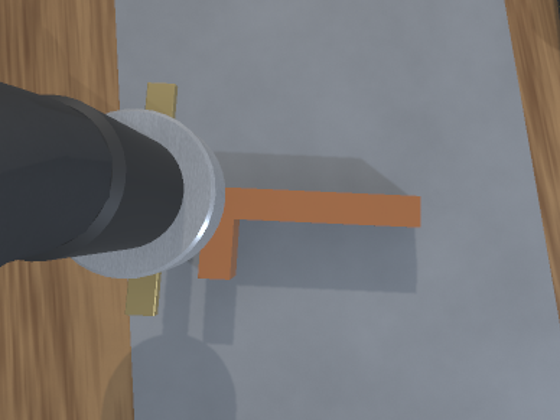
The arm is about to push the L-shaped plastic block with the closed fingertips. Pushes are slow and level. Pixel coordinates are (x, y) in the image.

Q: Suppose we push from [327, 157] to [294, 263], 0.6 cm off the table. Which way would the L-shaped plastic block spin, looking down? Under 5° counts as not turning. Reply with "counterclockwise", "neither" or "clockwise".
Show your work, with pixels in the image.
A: In the image, it goes mostly down.
The center of mass is at [292, 215].
The push's line passes right of the center of mass.
Pushing down, right of the center of mass, turns it clockwise.
Answer: clockwise
